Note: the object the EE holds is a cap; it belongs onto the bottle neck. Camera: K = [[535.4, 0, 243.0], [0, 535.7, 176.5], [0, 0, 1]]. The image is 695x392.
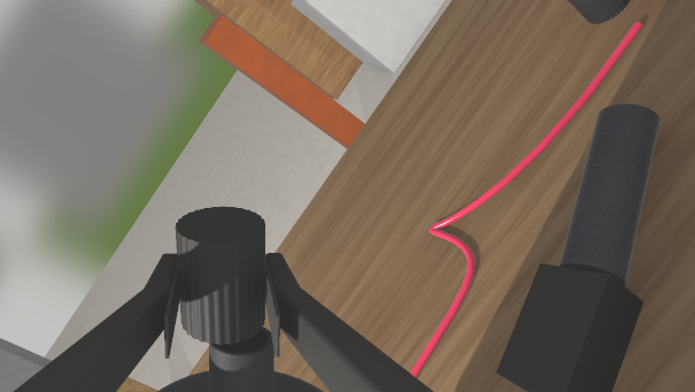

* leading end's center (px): (223, 318)
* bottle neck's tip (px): (241, 337)
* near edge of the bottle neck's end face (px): (242, 354)
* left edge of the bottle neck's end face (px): (208, 337)
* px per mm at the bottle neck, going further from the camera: 1.8
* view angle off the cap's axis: 56°
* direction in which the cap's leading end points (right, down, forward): [0.01, 0.94, 0.33]
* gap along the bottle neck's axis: 6.0 mm
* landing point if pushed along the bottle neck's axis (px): (223, 338)
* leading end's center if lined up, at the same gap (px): (241, 317)
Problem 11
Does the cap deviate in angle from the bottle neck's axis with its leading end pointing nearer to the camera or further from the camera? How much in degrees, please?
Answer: further, 8°
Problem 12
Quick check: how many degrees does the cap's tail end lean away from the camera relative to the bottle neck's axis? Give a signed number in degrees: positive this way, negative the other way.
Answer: -8
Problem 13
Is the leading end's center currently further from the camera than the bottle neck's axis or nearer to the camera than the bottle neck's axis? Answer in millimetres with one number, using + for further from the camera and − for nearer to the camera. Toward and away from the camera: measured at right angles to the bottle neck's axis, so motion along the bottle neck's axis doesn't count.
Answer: -0.8
